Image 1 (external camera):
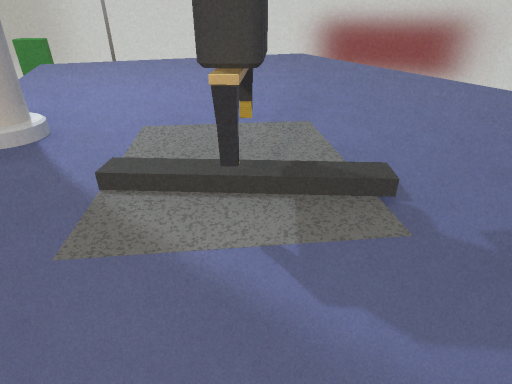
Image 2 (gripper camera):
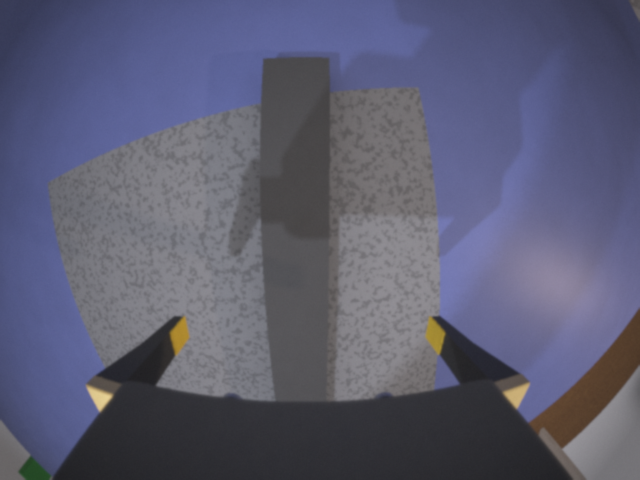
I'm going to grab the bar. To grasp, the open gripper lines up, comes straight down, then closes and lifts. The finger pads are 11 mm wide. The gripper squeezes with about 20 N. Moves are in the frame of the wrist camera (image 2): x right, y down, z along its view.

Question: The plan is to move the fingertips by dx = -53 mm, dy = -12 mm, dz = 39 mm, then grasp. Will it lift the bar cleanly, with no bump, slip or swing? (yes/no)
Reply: no
